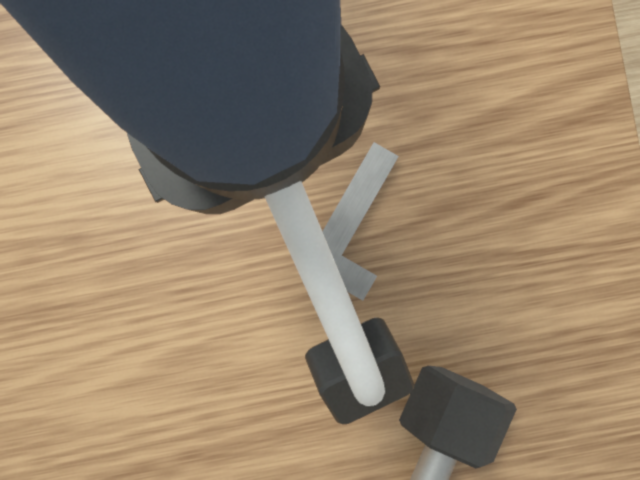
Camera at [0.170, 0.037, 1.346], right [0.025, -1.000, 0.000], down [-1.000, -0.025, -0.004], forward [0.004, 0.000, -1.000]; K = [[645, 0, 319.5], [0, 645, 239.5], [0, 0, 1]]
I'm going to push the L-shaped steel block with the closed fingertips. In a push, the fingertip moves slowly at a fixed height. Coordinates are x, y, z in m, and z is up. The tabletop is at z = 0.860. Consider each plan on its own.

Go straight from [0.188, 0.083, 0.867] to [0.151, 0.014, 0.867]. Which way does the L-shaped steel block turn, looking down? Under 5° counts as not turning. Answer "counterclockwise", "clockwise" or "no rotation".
counterclockwise

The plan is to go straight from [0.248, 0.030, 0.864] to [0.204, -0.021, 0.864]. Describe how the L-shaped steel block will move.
It slides, and turns clockwise by about 35° (seen from above).

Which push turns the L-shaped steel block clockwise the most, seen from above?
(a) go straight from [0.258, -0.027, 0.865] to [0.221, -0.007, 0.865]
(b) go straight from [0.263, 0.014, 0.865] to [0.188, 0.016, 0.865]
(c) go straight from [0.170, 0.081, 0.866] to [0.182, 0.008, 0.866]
(b)

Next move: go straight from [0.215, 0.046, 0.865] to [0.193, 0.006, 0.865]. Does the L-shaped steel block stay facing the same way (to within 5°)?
No

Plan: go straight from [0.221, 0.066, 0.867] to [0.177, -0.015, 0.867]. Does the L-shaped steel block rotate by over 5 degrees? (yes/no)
yes

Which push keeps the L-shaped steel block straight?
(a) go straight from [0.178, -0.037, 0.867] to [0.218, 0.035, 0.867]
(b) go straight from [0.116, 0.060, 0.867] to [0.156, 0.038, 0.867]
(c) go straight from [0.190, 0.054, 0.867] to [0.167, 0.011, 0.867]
(b)
